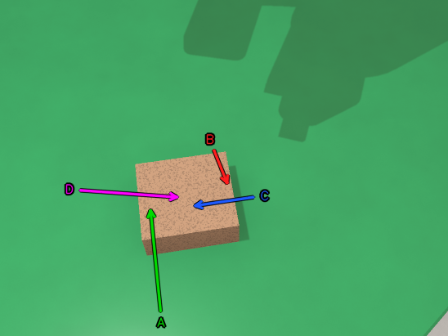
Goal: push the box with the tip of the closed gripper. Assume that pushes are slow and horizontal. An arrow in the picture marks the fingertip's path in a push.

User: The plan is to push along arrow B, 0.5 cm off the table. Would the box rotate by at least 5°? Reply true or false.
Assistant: true
